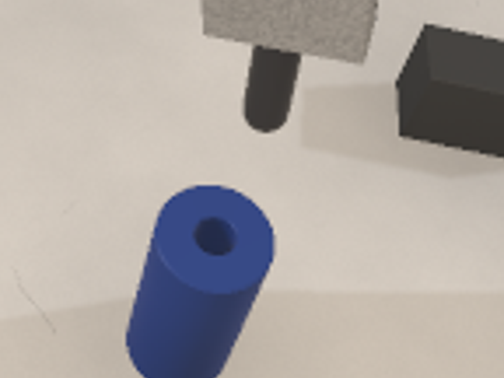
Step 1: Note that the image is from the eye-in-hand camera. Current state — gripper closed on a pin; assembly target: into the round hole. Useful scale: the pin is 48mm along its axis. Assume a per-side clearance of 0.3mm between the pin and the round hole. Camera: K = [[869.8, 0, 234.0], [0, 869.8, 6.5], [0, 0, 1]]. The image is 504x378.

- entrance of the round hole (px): (215, 235)
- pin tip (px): (262, 125)
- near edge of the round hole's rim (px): (209, 252)
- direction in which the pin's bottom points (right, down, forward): [-0.13, 0.81, 0.57]
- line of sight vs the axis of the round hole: 34°
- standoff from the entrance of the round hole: 0.032 m
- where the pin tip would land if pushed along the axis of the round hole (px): (217, 249)
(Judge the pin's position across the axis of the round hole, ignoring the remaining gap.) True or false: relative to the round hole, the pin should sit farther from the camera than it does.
True
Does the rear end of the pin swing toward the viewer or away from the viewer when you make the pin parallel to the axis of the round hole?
toward
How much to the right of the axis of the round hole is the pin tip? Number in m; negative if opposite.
0.001
